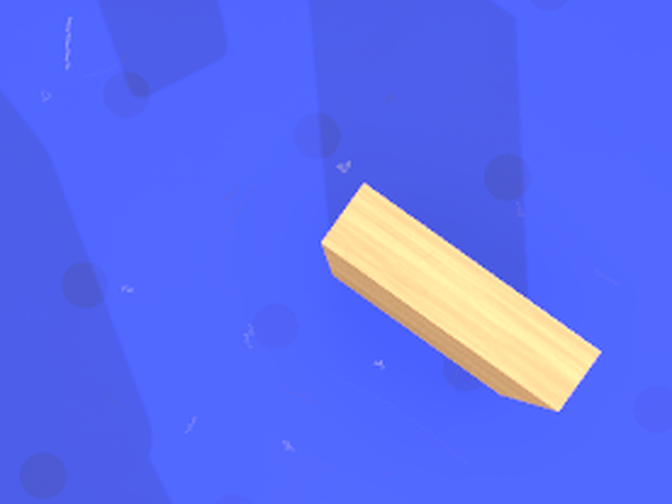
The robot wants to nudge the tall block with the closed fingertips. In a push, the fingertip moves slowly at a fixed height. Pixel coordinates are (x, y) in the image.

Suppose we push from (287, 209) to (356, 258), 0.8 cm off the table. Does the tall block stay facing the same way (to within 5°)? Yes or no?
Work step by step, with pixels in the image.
In the image, it goes mostly right.
The center of mass is at (443, 307). Projected to the push's height, it's at (433, 312).
The push's line passes through the center of mass.
Pushing right, through the center of mass, slides it with almost no turn.
Answer: Yes
